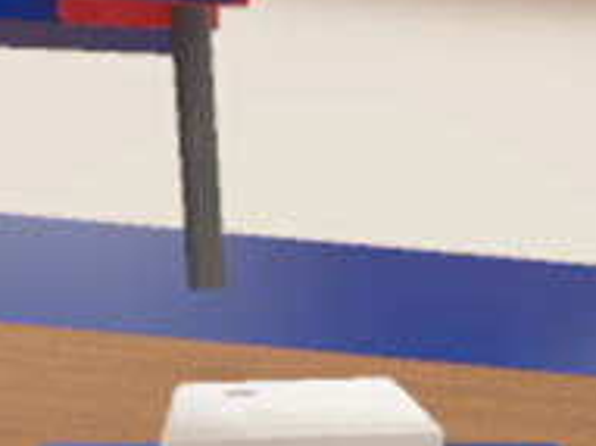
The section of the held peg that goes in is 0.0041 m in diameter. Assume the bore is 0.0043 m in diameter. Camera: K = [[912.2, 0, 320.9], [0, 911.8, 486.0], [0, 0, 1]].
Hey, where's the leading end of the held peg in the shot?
(206, 289)
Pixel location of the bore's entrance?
(239, 392)
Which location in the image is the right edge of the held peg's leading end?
(226, 289)
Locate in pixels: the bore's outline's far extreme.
(239, 389)
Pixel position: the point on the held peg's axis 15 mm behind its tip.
(197, 137)
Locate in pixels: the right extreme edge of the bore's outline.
(258, 391)
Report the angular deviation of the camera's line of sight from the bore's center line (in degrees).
80
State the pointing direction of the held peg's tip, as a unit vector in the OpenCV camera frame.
[0.03, 0.96, 0.26]
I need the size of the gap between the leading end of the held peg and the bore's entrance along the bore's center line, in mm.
11.5
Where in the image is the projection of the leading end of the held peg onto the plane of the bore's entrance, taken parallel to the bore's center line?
(211, 397)
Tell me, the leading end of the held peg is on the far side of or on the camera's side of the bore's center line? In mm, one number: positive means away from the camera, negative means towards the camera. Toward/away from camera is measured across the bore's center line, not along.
-2.5
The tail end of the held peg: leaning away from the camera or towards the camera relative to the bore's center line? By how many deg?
1° away
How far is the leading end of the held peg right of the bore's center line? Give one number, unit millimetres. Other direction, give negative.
-3.1
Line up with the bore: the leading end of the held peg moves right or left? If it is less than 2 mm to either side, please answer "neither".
right
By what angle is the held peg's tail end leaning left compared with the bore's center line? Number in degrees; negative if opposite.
1
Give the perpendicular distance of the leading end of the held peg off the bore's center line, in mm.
3.9
